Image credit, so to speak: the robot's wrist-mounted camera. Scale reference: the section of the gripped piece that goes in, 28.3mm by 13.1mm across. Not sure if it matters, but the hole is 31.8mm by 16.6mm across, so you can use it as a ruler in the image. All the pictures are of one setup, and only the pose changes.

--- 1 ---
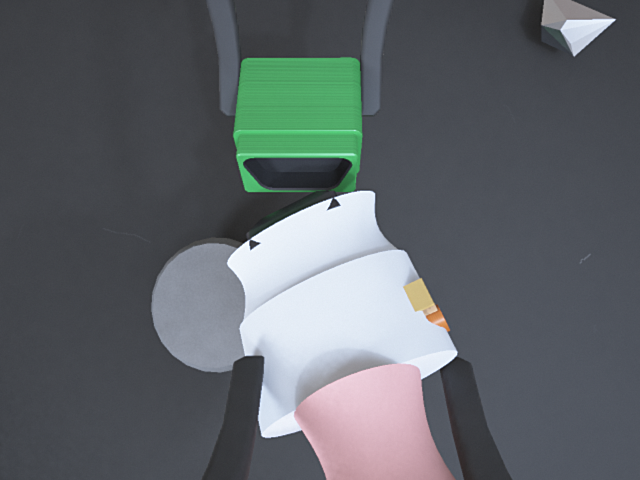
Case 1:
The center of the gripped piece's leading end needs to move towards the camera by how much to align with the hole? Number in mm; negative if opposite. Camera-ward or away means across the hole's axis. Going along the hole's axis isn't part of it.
-2.1
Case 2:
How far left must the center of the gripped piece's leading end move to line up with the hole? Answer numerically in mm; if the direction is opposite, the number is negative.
-0.9
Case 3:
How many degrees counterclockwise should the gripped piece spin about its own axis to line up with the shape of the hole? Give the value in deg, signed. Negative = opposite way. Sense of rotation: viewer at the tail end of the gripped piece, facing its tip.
-19.6
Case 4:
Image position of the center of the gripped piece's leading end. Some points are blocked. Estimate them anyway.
(294, 213)
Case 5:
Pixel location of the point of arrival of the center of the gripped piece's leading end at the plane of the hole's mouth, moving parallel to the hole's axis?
(295, 170)
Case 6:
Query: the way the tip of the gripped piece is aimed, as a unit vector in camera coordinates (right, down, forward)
[-0.28, -0.76, 0.58]

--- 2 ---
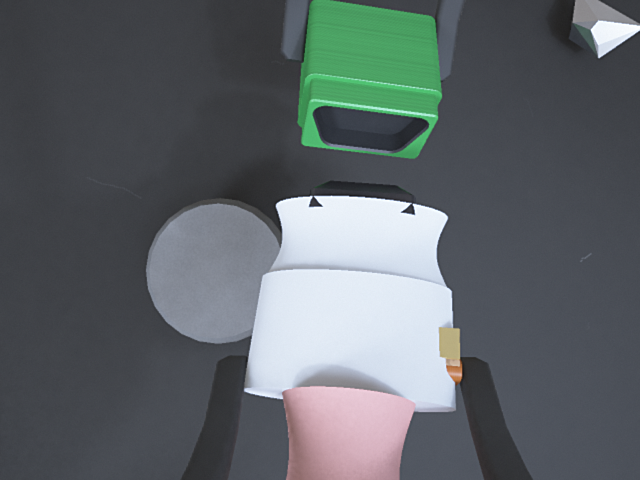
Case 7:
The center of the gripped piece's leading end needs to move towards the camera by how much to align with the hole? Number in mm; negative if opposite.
4.9
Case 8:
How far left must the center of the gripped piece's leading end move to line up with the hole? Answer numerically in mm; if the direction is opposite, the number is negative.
-1.4
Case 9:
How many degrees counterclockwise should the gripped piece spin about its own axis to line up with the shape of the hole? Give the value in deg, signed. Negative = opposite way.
-9.5
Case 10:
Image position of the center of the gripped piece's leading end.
(362, 191)
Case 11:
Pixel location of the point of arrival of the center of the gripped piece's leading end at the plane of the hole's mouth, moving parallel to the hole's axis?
(362, 142)
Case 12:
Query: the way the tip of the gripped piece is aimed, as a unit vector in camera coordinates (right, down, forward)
[0.09, -0.89, 0.45]
